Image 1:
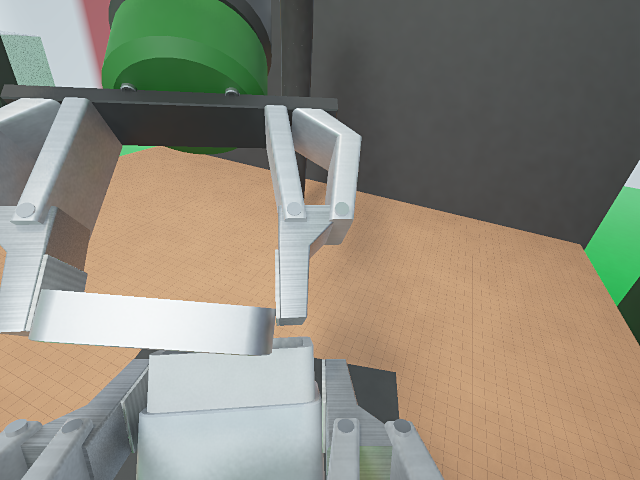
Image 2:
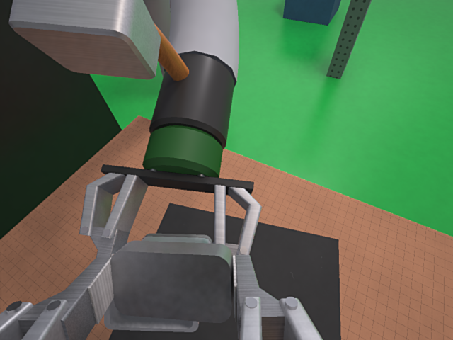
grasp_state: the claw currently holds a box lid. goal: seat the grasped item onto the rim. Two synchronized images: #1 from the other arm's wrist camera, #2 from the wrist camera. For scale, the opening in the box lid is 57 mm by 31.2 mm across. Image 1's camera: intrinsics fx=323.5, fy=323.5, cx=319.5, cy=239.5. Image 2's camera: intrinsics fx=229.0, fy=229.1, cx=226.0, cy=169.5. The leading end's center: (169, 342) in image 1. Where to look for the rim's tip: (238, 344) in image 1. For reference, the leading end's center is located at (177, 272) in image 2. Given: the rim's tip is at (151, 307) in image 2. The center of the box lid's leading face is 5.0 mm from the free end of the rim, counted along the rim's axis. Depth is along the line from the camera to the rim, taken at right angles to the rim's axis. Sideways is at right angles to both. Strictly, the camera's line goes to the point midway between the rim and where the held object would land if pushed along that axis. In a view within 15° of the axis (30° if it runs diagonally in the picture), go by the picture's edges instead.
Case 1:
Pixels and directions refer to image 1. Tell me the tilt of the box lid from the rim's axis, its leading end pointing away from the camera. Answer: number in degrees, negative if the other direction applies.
-1.1
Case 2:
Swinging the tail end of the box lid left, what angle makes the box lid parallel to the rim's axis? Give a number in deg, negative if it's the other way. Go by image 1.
7.6
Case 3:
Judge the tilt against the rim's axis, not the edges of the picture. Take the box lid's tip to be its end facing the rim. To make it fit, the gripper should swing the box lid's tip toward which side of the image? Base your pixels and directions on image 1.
Right
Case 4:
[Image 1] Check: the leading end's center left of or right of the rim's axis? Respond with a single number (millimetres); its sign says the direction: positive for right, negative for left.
-22
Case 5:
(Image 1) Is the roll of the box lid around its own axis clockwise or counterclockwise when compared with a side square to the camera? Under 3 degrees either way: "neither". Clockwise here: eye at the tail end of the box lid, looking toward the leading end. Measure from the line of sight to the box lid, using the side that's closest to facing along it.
clockwise
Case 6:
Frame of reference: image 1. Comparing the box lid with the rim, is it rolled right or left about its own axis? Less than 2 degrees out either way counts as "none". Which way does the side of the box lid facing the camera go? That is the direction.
right
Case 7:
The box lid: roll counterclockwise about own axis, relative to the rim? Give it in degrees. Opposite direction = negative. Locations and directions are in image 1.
2.8
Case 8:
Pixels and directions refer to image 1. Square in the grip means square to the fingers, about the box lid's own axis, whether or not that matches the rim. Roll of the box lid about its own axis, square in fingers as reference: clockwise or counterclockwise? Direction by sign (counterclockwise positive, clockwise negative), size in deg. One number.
0.2
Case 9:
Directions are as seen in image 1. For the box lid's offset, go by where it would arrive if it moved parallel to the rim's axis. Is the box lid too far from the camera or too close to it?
Too close to the camera, by 20 mm.
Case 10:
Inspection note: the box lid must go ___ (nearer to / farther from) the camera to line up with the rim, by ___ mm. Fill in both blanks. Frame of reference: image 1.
Farther from, 20 mm
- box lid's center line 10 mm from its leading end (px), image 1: (175, 308)
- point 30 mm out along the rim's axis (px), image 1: (238, 265)
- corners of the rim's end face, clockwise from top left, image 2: (103, 281), (199, 284), (198, 332), (104, 329)
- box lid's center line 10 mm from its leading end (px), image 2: (171, 283)
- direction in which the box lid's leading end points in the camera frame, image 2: [0.13, -0.14, 0.98]
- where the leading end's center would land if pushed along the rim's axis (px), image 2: (179, 267)
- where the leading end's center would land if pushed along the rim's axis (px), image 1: (169, 360)
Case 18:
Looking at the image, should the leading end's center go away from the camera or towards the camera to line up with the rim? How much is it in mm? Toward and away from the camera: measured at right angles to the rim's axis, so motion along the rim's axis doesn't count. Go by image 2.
29 mm away
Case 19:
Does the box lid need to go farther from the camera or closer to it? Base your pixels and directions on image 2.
Farther from the camera, by 29 mm.
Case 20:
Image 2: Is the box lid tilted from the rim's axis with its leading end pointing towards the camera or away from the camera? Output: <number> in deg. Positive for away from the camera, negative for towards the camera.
-5.5
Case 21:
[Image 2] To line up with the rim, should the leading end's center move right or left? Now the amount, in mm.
6 mm left
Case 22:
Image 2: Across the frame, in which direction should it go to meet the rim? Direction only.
left
